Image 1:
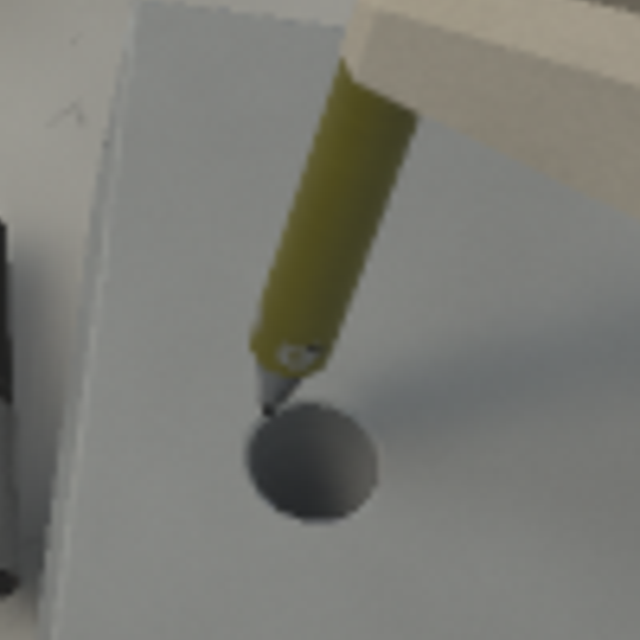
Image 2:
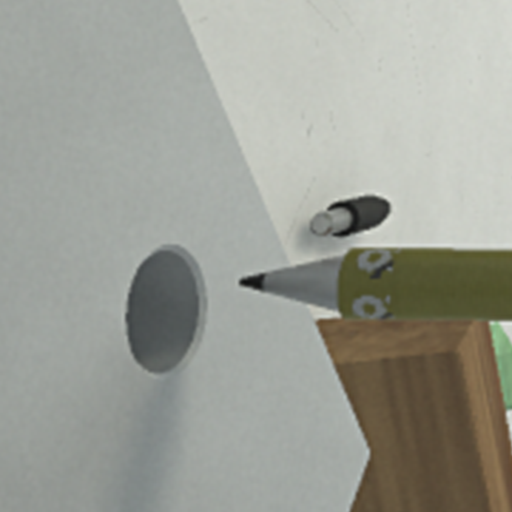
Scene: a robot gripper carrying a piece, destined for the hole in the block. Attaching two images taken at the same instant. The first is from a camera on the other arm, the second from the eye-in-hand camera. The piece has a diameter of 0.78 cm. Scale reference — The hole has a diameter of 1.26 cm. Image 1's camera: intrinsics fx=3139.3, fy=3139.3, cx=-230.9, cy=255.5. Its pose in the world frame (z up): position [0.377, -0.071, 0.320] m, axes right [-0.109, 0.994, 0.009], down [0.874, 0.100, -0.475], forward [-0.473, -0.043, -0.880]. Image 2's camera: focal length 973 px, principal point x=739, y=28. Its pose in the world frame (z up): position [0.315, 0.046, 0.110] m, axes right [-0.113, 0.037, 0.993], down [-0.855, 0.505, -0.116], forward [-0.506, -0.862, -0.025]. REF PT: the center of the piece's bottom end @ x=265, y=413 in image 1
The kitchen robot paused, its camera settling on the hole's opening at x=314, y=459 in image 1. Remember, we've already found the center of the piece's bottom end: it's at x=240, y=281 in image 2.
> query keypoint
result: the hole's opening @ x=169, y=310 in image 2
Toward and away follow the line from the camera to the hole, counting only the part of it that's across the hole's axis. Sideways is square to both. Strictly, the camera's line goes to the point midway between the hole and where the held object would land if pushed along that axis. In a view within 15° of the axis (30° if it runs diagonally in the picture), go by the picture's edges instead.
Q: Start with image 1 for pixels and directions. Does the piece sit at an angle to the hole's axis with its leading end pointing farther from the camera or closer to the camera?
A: closer
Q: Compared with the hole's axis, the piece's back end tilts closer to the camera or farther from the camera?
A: farther
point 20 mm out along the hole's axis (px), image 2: x=355, y=289
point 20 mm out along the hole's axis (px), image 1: x=350, y=368
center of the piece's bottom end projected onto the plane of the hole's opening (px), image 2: x=200, y=286
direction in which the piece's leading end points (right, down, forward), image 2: [-1.00, -0.01, -0.01]
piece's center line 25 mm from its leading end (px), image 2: x=465, y=284
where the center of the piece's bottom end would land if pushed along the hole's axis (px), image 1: x=258, y=434
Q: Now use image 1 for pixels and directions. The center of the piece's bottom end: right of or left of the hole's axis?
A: left
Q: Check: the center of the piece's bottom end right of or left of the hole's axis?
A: left
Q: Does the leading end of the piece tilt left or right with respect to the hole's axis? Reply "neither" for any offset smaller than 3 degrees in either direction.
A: neither
